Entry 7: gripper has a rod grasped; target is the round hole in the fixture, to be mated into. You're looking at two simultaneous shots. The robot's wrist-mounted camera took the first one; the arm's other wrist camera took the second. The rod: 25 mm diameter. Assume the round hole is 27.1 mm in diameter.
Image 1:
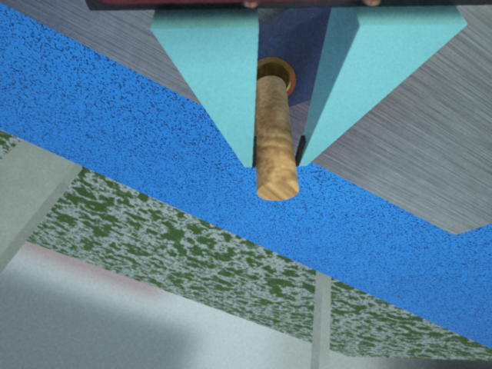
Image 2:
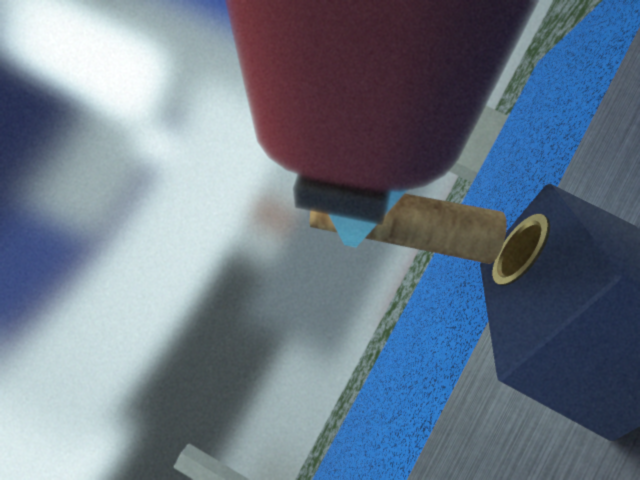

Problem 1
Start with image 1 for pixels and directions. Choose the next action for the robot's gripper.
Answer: Tilt the rod's back end 14.7 degrees left and 7.3 degrees toward the camera, pivoting on its tip. Then guide it straight in.
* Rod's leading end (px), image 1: (269, 89)
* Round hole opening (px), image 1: (271, 80)
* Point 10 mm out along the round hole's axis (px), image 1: (269, 87)
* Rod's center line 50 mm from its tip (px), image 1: (273, 143)
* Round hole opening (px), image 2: (517, 249)
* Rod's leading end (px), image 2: (494, 237)
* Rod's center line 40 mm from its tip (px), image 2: (408, 220)
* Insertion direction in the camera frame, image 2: [0.88, 0.47, -0.07]
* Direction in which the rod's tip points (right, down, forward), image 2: [0.97, 0.20, -0.11]
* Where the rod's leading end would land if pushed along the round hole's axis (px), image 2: (517, 249)
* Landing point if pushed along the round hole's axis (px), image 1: (271, 81)
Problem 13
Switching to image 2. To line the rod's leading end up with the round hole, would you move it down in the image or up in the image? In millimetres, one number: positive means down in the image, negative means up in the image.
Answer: -0.3
